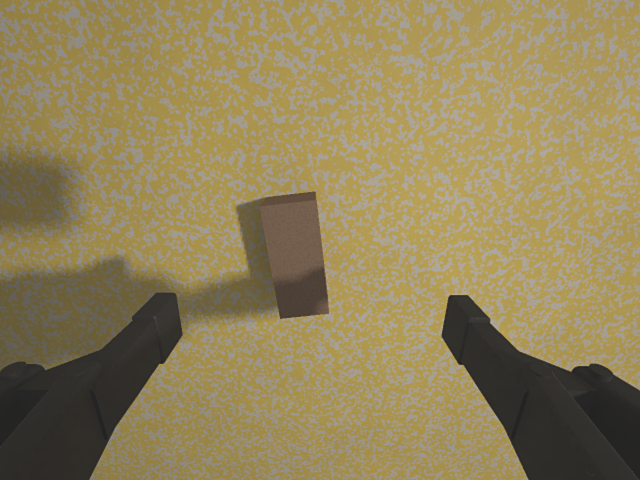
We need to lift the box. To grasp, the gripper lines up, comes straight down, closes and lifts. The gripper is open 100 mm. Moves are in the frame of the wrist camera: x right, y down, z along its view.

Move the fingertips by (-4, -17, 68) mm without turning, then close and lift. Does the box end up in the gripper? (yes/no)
yes
